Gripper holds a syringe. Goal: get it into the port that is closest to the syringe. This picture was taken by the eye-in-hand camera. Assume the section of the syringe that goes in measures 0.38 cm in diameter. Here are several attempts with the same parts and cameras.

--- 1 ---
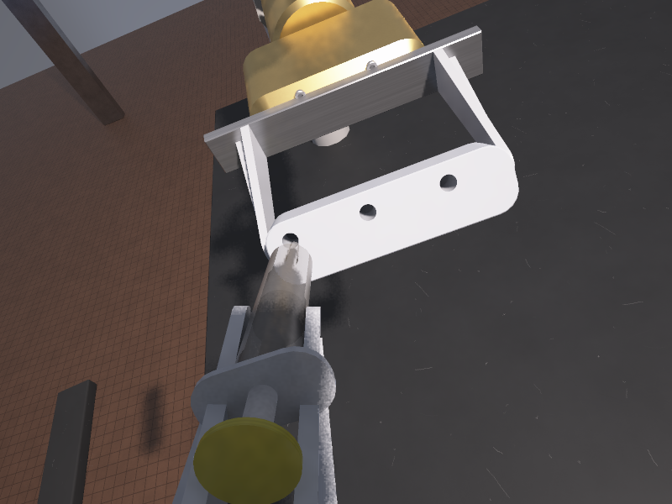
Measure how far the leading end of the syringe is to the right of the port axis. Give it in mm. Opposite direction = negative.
+1.8
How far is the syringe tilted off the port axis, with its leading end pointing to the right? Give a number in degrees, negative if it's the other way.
-1
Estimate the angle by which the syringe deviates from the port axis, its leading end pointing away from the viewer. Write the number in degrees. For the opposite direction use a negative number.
-4
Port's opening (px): [290, 241]
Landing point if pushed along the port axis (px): [295, 241]

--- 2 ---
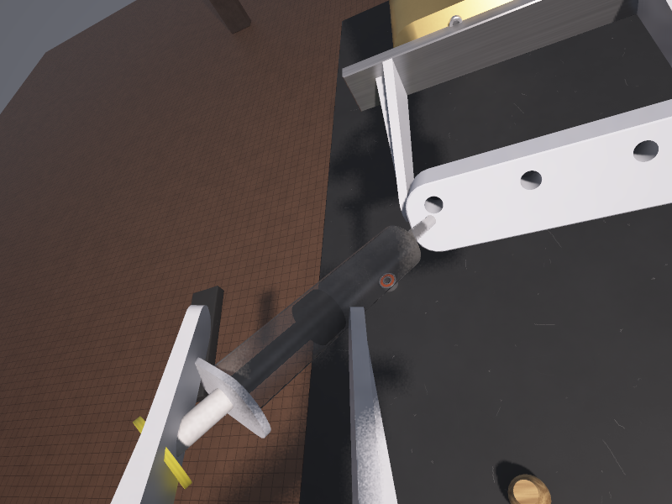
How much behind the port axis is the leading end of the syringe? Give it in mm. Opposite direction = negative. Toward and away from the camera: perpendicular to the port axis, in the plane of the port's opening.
+0.5
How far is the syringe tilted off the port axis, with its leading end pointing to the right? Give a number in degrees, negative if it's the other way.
+28
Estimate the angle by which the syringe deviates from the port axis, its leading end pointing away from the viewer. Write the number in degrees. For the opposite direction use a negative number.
-15
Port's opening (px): [433, 205]
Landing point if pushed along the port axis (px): [433, 206]

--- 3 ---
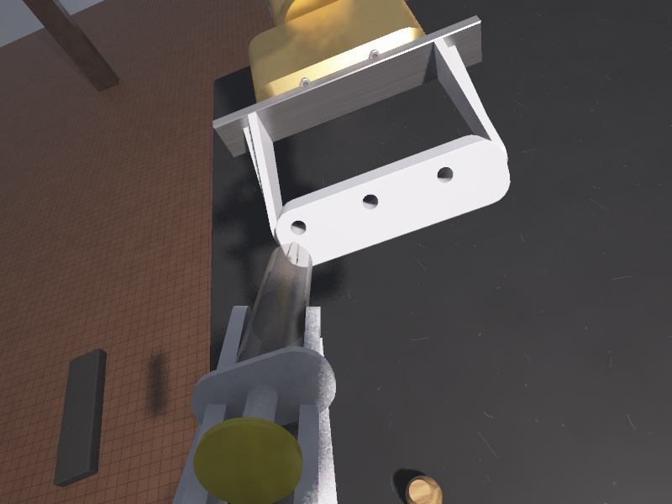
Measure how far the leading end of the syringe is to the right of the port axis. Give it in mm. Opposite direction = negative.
0.0
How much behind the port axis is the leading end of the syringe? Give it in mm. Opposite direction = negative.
0.0
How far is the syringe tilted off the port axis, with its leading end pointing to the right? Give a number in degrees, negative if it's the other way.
0
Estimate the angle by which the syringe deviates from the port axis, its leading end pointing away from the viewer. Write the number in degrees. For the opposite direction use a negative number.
0
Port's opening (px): [298, 227]
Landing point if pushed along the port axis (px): [298, 227]

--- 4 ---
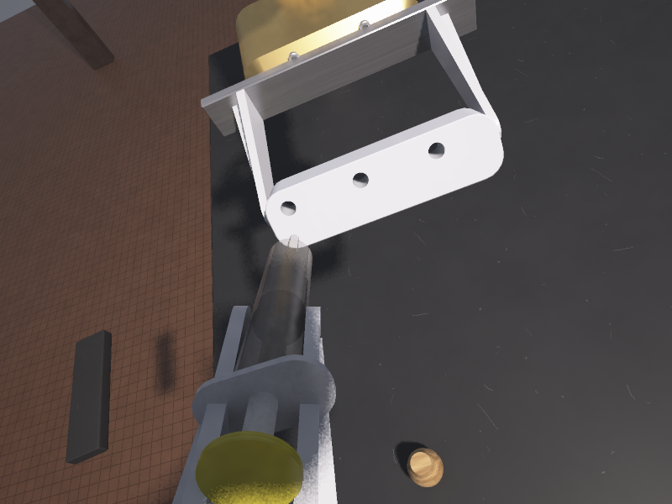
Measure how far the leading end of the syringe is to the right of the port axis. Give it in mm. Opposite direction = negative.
+4.2
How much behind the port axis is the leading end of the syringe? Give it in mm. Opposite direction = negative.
+2.8
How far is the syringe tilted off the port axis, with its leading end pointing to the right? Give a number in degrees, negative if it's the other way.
0
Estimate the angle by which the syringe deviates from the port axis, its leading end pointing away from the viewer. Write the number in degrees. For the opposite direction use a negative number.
0
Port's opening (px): [288, 208]
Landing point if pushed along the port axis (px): [298, 218]
